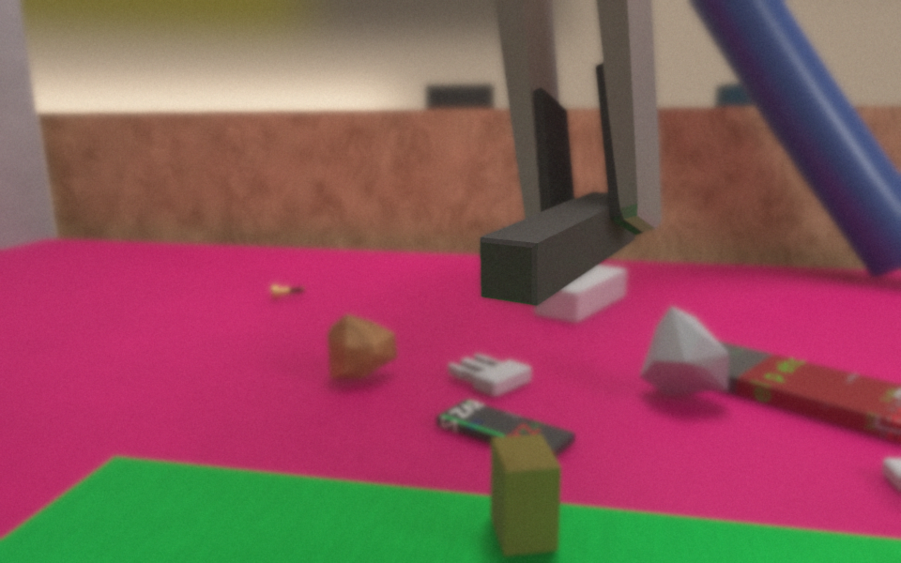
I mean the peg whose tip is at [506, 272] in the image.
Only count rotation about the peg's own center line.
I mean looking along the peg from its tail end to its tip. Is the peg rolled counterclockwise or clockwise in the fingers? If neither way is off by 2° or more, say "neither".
Counterclockwise
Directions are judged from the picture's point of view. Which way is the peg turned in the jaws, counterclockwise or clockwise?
Clockwise
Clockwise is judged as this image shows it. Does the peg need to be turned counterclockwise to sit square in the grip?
Yes
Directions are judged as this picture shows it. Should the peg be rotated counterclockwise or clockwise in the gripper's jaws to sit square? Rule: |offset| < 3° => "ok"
Counterclockwise
